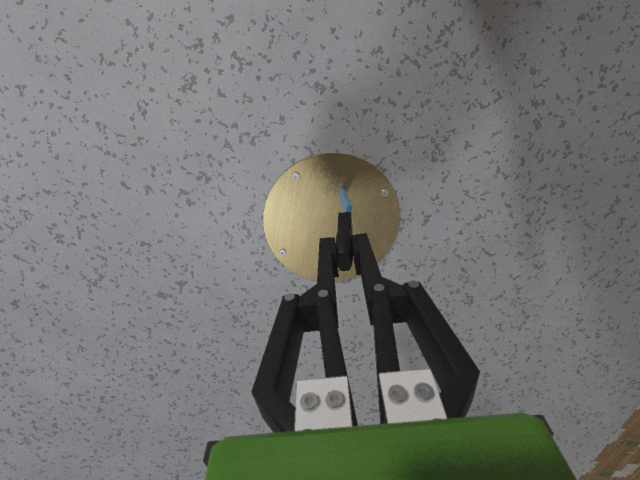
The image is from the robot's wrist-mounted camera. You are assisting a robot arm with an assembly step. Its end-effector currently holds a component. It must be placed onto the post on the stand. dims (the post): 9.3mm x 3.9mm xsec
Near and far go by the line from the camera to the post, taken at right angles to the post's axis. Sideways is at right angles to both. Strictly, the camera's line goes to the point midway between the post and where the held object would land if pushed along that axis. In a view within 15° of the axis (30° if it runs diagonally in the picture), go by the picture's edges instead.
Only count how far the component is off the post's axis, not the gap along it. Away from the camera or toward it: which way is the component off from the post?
toward
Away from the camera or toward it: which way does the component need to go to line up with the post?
away
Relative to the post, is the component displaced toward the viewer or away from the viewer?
Toward the viewer
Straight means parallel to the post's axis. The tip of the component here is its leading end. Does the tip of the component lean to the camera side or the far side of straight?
It leans to the camera side, by 13°.
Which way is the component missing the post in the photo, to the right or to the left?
It's missing it to the left.
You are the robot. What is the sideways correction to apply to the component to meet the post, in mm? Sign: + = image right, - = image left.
+4.3 mm
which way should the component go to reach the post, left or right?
right
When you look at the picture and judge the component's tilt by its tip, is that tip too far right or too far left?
The tip is too far right.
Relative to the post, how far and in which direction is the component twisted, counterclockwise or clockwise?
It's twisted 18° counterclockwise.
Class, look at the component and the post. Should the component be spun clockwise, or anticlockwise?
clockwise
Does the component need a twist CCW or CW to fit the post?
It needs an 18° twist CW.
